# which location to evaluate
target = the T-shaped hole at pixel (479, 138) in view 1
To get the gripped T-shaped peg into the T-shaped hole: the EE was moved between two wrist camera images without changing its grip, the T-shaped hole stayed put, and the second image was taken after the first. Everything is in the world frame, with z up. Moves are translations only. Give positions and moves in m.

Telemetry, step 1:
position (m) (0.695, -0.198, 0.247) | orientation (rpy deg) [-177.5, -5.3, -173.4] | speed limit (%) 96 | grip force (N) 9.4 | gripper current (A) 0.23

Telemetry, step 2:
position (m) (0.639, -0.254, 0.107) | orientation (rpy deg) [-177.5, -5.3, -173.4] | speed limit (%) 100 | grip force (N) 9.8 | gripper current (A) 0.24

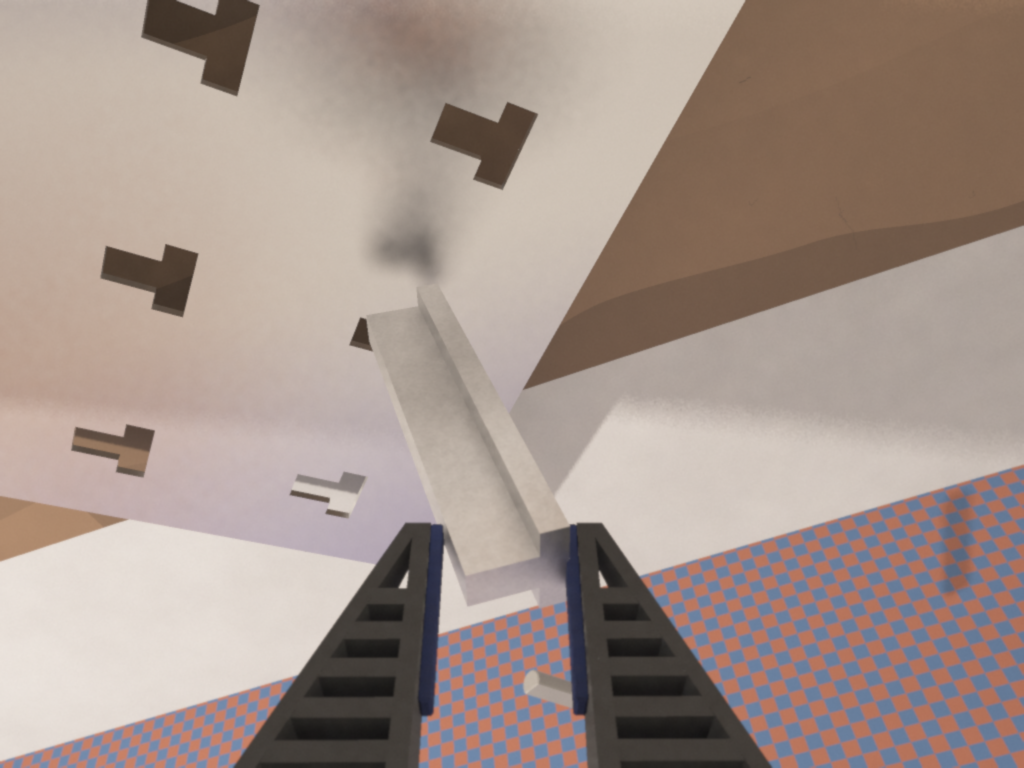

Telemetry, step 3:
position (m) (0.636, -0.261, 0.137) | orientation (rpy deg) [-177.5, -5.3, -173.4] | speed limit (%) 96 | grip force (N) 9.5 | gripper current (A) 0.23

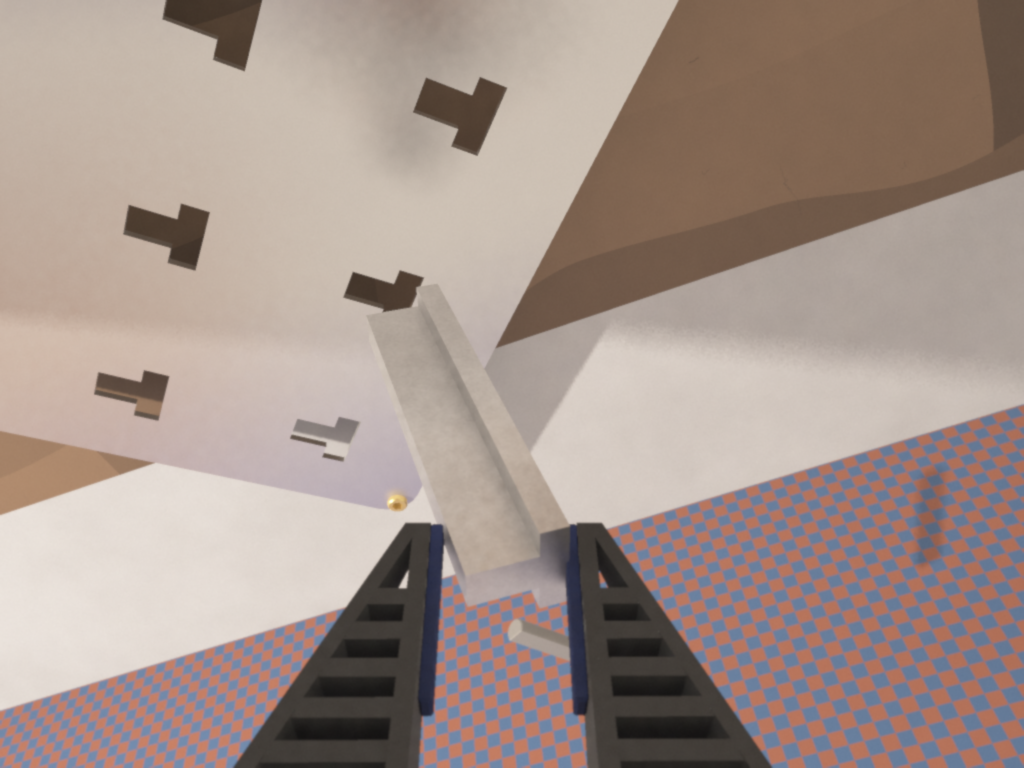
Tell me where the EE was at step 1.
(0.695, -0.198, 0.247)
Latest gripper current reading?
0.23 A
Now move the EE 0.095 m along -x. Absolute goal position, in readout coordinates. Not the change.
(0.541, -0.261, 0.137)
